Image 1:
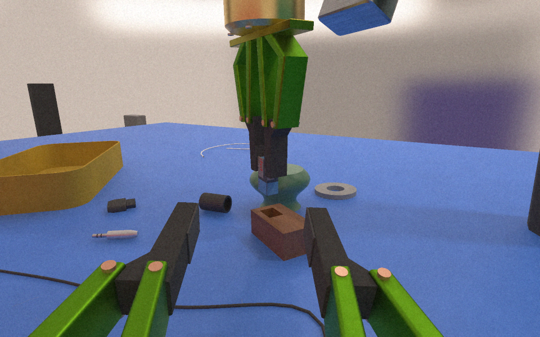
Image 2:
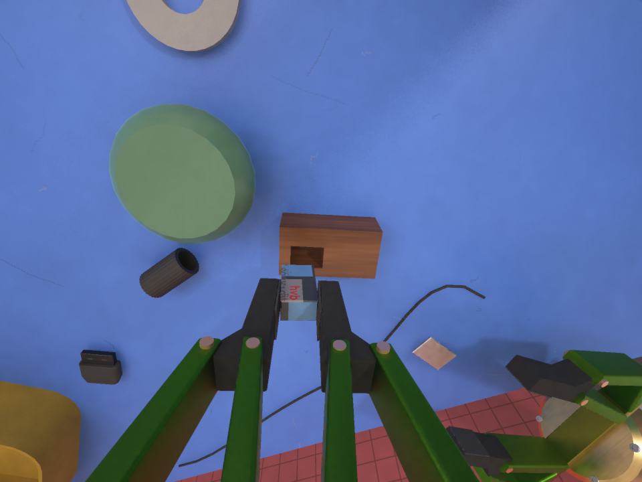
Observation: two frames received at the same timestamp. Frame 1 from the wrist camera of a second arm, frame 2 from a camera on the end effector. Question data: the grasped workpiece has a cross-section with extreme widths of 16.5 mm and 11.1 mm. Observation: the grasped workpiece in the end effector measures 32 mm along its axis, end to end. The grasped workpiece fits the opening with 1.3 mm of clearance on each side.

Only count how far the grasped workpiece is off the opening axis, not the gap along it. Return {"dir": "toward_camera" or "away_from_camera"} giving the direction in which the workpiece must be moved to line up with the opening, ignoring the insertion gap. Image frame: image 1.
{"dir": "toward_camera"}
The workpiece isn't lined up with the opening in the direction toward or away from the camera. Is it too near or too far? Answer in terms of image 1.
Too far
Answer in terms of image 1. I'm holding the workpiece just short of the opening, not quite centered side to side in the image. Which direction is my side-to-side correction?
Rightward.
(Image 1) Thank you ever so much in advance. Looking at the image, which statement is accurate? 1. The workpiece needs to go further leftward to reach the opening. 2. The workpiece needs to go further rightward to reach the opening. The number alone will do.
2
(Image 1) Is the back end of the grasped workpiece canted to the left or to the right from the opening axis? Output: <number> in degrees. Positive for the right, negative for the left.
1
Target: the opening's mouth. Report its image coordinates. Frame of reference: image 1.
(271,212)
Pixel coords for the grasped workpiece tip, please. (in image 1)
(267,192)
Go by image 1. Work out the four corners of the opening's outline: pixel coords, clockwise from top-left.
(259,210), (272,207), (283,214), (269,217)
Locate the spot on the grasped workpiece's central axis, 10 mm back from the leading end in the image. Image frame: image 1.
(268,181)
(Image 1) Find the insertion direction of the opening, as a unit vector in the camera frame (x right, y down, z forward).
[0.02, 0.97, 0.24]
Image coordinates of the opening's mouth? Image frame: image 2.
(306,257)
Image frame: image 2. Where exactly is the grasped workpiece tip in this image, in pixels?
(297,273)
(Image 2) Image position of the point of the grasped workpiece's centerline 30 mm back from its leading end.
(298,309)
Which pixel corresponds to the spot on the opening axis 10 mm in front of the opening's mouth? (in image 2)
(306,266)
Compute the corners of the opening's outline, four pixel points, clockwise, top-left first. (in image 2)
(290,246), (324,247), (322,268), (290,266)
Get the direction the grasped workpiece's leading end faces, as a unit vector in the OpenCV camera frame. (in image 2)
[-0.09, -0.43, 0.90]
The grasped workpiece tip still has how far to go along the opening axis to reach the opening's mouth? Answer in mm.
17.8 mm
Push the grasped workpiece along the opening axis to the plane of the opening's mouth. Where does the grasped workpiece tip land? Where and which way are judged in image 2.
(298,257)
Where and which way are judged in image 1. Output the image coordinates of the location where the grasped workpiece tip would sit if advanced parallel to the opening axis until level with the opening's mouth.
(268,210)
